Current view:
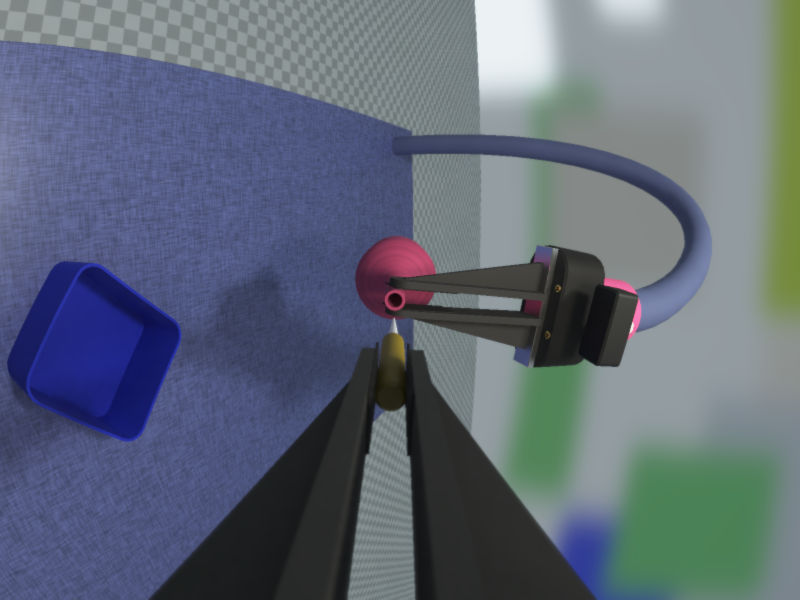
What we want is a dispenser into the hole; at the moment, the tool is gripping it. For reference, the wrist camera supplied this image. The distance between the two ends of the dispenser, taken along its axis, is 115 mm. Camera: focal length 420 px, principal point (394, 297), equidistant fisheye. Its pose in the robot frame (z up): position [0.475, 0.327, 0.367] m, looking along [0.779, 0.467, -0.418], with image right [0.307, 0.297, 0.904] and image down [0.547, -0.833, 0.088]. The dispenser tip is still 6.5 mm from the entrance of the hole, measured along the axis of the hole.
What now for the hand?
Swing the dispenser's back end 2° toward the bottom of the picture, pivoting on its leading end. Move the dispenser 8.9 mm toward the top of the picture. Then slide it straight in.
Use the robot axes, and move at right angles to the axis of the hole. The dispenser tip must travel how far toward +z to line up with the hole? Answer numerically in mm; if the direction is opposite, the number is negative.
0.4
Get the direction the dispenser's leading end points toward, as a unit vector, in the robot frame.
[0.70, 0.58, -0.42]
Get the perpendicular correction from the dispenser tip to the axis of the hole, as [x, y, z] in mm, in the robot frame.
[-5.9, 6.8, 0.4]
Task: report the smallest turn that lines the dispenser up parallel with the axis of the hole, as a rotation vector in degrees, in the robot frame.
[1, 0, 2]
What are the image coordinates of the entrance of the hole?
(395, 300)
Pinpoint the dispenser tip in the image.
(393, 318)
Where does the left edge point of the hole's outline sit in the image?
(387, 300)
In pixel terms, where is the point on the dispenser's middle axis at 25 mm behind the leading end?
(393, 328)
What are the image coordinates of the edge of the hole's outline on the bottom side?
(395, 307)
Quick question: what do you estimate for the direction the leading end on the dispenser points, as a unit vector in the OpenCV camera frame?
[0.01, -0.14, 0.99]
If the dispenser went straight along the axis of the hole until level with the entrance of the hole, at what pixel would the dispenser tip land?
(393, 316)
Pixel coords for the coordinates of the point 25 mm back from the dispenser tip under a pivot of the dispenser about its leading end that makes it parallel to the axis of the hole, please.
(393, 330)
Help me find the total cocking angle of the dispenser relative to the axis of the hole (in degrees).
2
